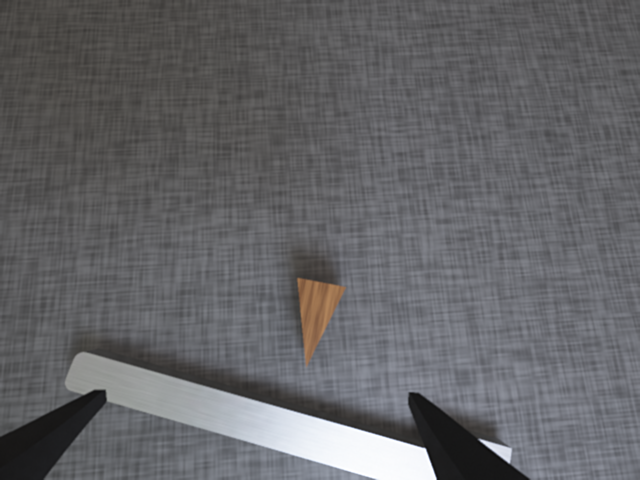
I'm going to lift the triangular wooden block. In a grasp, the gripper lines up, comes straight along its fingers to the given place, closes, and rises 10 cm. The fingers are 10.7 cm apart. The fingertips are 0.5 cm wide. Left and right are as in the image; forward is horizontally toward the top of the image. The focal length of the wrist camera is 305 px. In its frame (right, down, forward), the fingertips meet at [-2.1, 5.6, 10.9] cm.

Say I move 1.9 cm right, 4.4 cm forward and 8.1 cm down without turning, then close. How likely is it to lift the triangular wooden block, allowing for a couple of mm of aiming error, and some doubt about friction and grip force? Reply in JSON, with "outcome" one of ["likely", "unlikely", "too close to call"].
{"outcome": "likely"}

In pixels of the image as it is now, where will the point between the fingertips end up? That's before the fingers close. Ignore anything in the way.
[310, 282]

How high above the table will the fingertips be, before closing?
2.2 cm
